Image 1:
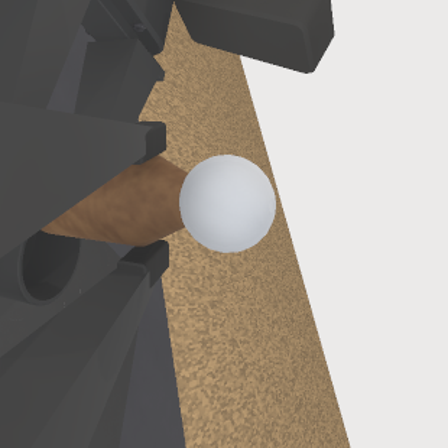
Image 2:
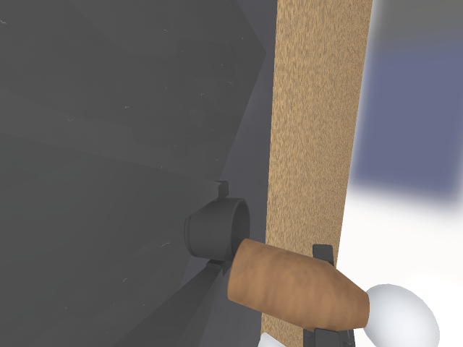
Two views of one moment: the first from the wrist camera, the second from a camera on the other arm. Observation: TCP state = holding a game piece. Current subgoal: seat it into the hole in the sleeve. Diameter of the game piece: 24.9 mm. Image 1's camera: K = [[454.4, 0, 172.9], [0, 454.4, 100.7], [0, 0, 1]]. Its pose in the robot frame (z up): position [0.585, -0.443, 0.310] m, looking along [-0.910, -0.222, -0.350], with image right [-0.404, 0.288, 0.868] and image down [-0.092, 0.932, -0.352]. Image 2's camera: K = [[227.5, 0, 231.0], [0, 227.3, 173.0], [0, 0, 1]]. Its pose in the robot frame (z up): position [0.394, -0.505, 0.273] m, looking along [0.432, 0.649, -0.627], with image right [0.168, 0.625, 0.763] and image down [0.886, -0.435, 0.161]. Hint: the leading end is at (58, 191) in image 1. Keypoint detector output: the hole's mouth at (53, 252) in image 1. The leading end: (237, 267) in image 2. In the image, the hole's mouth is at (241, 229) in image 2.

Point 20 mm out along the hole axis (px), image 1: (108, 262)
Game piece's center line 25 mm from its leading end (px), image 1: (121, 195)
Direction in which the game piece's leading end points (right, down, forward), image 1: [-0.83, 0.07, 0.56]
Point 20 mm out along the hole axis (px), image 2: (283, 233)
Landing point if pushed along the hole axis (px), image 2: (230, 266)
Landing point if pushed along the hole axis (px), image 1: (50, 190)
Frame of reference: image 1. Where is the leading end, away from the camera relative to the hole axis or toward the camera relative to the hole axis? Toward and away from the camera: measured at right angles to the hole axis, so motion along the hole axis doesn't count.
Toward
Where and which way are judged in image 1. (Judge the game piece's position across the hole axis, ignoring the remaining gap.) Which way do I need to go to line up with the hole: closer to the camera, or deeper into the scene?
Deeper into the scene.
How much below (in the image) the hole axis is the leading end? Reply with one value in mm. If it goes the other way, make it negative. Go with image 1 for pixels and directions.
-18.1
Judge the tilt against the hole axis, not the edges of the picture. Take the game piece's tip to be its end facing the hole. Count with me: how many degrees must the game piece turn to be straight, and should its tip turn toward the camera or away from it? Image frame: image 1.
11 degrees, toward the camera.
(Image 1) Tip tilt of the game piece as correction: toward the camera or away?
As correction, the tip should be tilted 11° toward the camera.
